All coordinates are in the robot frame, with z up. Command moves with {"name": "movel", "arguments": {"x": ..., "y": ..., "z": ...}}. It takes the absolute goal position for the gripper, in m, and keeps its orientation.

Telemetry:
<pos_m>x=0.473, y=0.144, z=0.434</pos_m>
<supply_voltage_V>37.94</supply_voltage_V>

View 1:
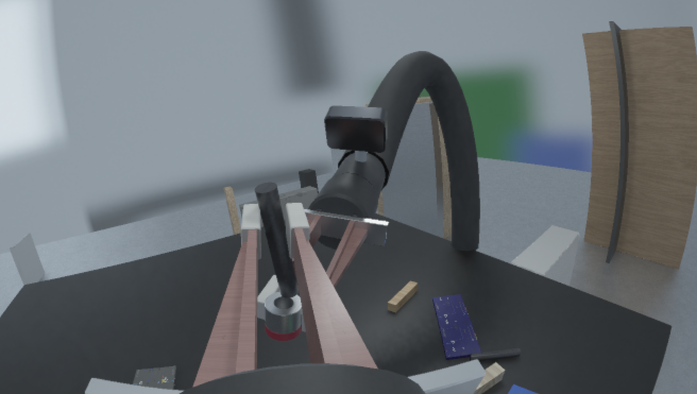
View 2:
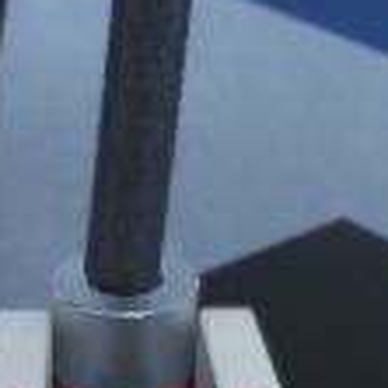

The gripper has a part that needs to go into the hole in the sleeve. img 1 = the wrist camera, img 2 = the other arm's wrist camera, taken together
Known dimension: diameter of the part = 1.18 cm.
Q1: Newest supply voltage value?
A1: 37.94 V
